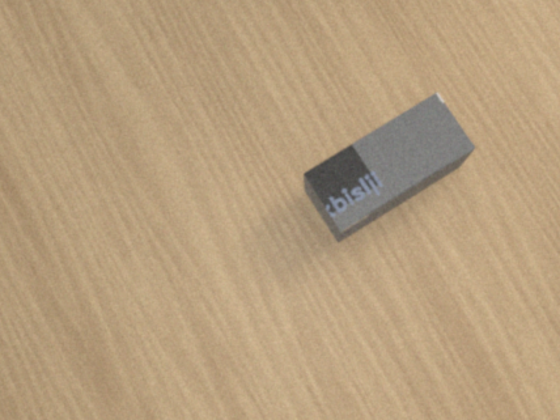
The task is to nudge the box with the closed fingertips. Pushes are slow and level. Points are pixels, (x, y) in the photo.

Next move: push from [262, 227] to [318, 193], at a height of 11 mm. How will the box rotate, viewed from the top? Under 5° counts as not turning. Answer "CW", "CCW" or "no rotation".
no rotation
